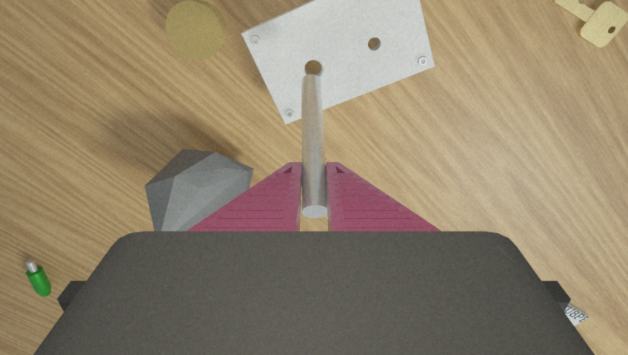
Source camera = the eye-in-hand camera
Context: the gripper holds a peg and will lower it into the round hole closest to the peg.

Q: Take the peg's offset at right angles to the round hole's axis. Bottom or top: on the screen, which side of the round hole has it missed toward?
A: top
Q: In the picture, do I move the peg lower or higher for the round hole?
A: Move it lower in the picture.
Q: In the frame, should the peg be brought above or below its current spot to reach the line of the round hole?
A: Below
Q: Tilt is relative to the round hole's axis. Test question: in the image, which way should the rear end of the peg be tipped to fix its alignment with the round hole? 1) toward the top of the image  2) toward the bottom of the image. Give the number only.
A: 1
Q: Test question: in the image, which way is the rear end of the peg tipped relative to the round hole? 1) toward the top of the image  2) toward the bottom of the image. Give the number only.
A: 2
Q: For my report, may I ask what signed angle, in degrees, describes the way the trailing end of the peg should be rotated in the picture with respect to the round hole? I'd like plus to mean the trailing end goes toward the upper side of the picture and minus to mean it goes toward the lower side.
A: +23.2°
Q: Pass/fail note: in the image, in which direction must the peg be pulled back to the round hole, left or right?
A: Right
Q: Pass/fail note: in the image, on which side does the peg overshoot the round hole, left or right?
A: Left
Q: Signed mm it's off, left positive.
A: 1 mm
